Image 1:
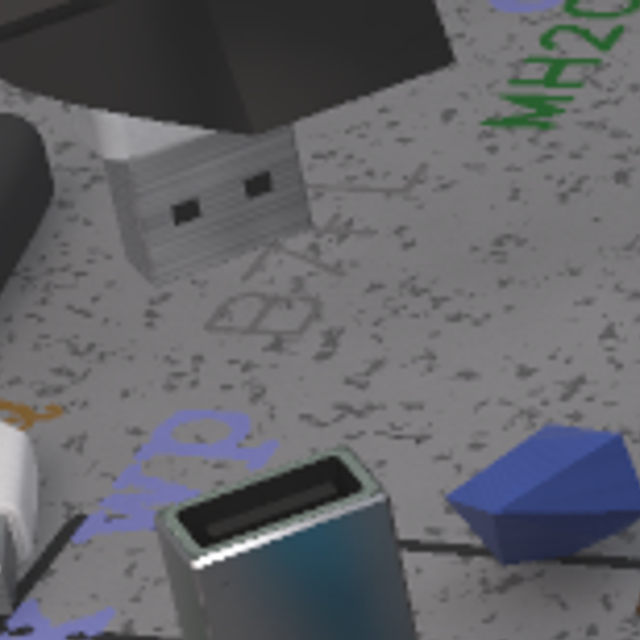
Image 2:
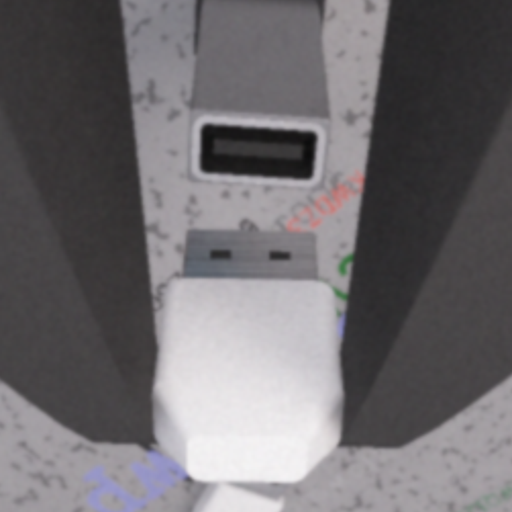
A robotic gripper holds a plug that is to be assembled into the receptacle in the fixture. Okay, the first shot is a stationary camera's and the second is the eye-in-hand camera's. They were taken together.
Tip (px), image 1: [220, 244]
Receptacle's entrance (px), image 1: [269, 501]
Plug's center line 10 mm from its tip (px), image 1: [196, 135]
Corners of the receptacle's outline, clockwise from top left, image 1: [172, 512], [336, 453], [367, 490], [201, 550]
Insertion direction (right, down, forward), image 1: [0.14, 0.77, 0.62]
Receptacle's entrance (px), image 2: [258, 152]
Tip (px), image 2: [250, 253]
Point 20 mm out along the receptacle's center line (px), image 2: [257, 229]
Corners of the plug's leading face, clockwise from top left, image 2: [186, 227], [315, 230], [312, 278], [187, 276]
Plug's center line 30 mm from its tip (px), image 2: [247, 422]
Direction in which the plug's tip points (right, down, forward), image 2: [-0.01, -0.62, 0.78]
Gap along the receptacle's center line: 24.7 mm
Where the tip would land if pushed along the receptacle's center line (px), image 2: [252, 155]
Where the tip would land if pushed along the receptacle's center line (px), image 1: [275, 496]
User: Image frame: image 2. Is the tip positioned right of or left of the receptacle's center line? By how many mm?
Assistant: Left, 0.8 mm
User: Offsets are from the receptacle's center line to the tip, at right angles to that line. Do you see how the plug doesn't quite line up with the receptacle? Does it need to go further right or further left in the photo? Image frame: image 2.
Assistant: It needs to go further right.
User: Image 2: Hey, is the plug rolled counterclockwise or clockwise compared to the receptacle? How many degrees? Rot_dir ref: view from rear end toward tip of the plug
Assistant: Counterclockwise, 3°
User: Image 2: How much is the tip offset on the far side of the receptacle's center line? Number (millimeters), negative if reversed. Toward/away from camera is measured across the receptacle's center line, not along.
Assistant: +0.4
